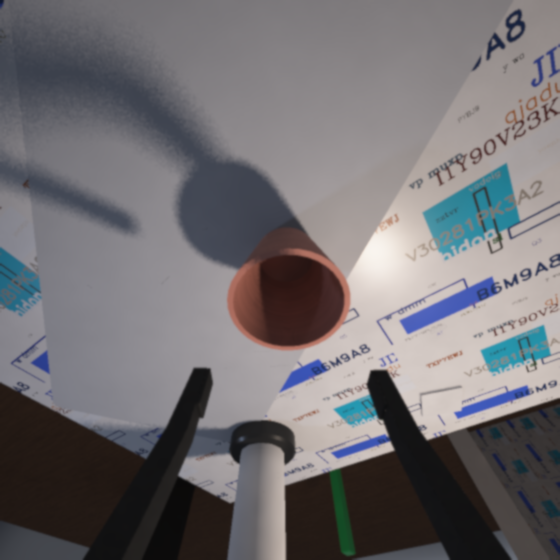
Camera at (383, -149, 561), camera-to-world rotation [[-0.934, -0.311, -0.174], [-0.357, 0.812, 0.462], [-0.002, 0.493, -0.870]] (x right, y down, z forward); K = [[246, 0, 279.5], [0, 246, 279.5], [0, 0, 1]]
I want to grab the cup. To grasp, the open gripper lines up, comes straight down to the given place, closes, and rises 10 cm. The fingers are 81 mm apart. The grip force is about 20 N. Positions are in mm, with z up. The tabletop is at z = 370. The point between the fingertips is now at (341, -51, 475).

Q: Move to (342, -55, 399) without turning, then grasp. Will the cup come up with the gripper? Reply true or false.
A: true

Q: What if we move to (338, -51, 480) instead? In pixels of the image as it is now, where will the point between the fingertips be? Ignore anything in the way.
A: (295, 386)

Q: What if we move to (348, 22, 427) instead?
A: (246, 381)

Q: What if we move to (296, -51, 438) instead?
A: (349, 347)

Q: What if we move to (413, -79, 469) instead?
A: (161, 284)

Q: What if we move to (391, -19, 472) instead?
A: (184, 386)

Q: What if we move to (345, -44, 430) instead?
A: (277, 327)

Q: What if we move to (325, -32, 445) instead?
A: (299, 362)

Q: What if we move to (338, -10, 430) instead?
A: (270, 362)
